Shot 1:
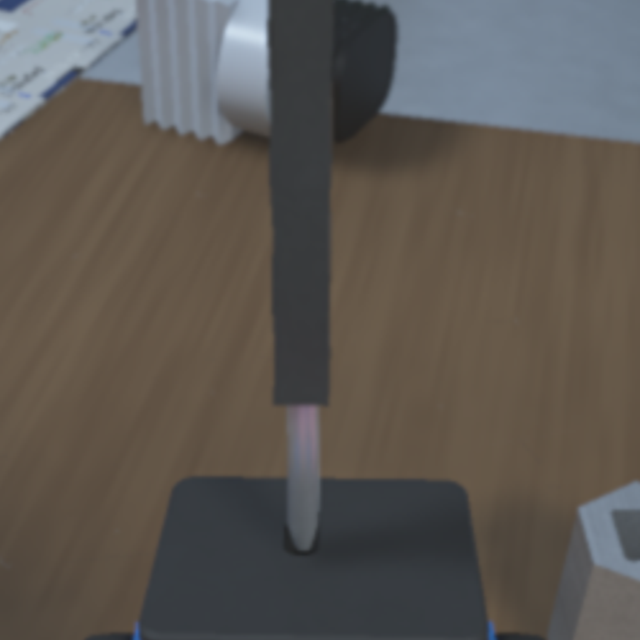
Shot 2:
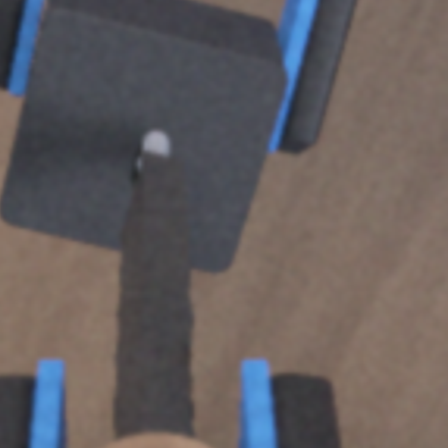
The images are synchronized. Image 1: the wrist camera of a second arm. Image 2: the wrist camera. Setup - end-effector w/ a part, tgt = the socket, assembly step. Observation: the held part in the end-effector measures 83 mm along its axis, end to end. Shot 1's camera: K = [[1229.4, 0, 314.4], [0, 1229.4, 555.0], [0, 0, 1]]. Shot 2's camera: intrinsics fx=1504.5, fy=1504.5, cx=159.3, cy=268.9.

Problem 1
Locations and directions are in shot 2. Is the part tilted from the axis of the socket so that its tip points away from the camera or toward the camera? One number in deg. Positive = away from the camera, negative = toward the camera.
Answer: 0

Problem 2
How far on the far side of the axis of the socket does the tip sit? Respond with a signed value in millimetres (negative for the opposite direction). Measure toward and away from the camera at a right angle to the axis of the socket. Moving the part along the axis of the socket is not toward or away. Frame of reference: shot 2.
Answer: -2.5

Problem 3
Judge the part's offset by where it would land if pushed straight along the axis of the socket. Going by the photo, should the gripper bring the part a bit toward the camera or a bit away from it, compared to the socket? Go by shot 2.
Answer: A bit away from the camera, 2.5 mm.
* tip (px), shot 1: [303, 541]
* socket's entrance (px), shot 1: [302, 536]
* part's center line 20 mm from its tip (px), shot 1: [302, 287]
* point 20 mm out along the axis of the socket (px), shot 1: [300, 289]
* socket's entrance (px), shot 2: [147, 166]
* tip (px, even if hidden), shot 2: [152, 146]
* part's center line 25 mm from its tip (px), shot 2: [152, 253]
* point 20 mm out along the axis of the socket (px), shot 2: [147, 250]
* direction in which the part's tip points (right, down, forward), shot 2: [0.00, -0.43, 0.90]
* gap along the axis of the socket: 1.1 mm
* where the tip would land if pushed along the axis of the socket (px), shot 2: [152, 142]
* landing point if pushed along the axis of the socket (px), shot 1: [303, 554]
